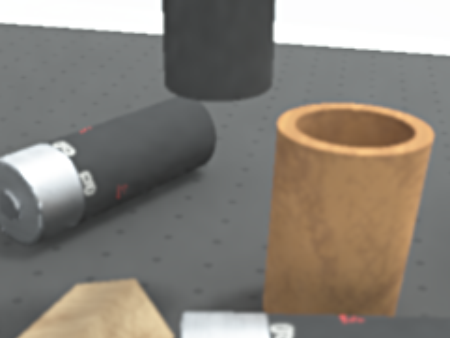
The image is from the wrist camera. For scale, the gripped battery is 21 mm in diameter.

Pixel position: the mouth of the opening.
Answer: (354, 127)
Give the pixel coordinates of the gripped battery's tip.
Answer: (218, 85)
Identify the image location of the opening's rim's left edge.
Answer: (294, 123)
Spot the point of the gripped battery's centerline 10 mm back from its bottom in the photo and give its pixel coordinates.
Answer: (218, 27)
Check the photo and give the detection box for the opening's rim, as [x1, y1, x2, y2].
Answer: [294, 108, 415, 148]
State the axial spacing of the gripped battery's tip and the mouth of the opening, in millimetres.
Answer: 4.4 mm
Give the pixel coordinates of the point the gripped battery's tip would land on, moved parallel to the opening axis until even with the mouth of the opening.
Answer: (217, 108)
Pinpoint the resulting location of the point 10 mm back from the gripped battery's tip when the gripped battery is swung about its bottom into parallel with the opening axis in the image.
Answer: (220, 27)
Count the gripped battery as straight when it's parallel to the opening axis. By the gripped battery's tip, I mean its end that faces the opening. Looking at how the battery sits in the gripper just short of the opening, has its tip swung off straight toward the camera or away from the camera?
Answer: Its tip has swung 2° away from the camera.
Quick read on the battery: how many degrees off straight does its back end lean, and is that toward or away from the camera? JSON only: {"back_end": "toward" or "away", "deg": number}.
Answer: {"back_end": "toward", "deg": 2}
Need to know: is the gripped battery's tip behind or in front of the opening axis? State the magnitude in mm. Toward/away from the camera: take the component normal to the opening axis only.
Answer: behind, 6.1 mm
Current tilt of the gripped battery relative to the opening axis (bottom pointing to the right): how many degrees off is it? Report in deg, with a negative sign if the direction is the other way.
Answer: +1
